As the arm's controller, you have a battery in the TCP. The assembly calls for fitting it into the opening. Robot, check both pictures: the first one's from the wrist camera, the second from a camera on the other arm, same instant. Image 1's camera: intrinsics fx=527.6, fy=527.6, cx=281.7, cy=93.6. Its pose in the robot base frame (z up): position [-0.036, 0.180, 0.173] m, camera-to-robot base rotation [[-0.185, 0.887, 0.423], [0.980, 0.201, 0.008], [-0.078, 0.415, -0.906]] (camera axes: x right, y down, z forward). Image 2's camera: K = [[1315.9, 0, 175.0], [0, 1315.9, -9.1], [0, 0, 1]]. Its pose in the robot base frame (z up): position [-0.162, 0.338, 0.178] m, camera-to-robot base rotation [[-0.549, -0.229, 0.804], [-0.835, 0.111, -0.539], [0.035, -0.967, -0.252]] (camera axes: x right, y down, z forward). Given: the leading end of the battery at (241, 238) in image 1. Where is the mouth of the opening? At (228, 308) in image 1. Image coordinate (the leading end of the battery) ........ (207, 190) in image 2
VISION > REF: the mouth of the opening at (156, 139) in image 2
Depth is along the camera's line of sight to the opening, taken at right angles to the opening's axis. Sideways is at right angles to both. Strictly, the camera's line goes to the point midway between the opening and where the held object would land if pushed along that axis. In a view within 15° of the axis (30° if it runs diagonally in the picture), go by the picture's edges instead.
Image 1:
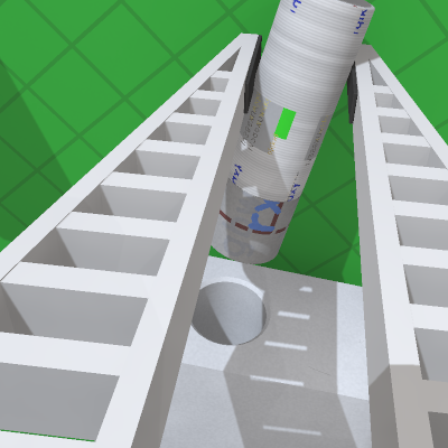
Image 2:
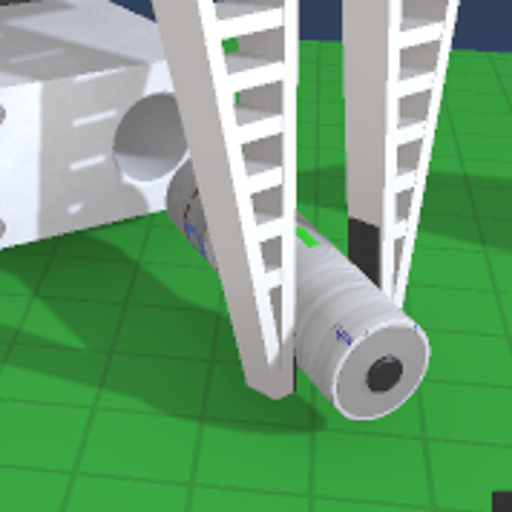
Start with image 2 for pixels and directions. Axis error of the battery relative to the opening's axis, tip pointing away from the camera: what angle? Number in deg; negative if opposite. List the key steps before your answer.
If it were straight, the battery would be seen about 42° from end-on
It's seen about 40° from end-on
Its rear end leans 42 - 40 = 2° closer to the camera, so its tip points farther from the camera
Answer: 2
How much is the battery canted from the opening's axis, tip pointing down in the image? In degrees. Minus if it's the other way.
-9
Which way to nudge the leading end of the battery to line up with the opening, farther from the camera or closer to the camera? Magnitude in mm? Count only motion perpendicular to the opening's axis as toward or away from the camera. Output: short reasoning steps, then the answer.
Image 2: tip at (207, 190), opening at (156, 139)
Image 1: tip at (241, 238), opening at (228, 308)
Let g be the gap along the axis, d the offset away from image 2's camera, and s the offset downward in image 2
s ≈ 3.9 mm
In image 2 it looks 15.6 mm out along the axis: 0.62 g + 0.78 d - 0.01 s = 15.6
In image 1 it looks -0.3 mm across the axis (right is positive): -0.8 d + 0.59 s = -0.3
Solving: g = 21.1 mm, d = 3.3 mm
Answer: Closer, 3.3 mm
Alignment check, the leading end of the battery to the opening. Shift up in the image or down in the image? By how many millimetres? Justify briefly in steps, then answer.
Tip at (207, 190), opening at (156, 139)
Gap along the axis ≈ 21.0 mm
Pushed straight in, it lands at (156, 158)
Its miss has a component of 16.4 px down in the image
Scale that way ≈ 4.26 px/mm
Offset = 16.4 / 4.26 = 3.8 mm
Answer: Up, 3.8 mm
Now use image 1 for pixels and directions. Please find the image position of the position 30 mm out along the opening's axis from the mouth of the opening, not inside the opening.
(245, 224)
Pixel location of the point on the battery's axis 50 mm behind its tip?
(303, 70)
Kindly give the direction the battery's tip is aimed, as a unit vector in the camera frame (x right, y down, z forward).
[-0.32, 0.89, 0.32]
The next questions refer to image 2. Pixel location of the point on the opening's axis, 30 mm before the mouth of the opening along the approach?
(230, 183)
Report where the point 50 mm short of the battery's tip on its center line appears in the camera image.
(324, 311)
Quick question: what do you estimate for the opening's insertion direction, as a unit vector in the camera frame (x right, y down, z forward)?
[-0.55, -0.23, 0.80]
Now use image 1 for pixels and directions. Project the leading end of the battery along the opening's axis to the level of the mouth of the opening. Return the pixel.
(230, 294)
